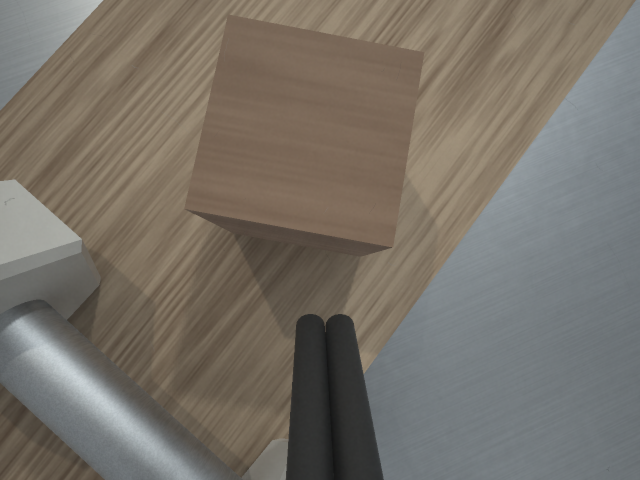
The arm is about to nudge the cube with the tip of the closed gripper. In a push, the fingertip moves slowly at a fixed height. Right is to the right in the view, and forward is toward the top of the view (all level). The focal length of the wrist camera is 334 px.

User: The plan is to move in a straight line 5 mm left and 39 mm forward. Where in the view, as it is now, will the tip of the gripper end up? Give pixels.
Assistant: [306, 203]

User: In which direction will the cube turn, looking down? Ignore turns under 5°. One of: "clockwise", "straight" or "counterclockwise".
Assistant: straight
